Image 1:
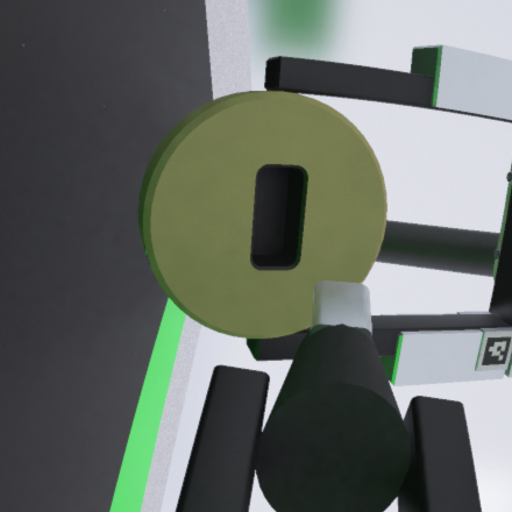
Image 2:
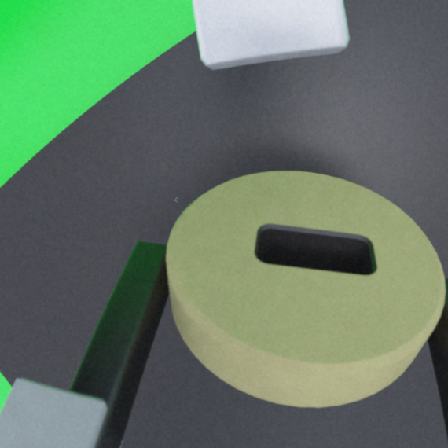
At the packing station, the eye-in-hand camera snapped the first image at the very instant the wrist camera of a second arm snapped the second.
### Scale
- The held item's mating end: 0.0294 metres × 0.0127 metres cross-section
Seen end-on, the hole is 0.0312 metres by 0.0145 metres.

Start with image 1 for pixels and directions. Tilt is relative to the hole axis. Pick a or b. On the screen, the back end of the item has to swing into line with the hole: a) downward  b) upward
b

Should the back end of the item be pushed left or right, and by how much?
Right, 23°

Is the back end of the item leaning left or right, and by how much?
Left, 23°

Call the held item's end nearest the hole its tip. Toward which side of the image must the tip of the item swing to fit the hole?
Left

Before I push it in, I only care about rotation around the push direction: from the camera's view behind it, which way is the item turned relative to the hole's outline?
Counterclockwise

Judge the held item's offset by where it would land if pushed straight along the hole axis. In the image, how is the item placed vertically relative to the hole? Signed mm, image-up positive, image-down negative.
-16.3 mm

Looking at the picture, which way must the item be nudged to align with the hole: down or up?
Up

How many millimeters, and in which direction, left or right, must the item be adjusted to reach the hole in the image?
1.5 mm, right

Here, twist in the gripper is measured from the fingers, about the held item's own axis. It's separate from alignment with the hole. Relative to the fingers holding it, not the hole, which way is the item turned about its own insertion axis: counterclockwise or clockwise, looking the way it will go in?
Counterclockwise

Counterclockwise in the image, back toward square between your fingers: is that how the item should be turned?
No

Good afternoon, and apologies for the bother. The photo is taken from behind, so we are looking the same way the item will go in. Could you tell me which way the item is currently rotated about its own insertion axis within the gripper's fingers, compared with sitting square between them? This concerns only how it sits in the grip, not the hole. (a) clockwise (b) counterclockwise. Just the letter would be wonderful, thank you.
b
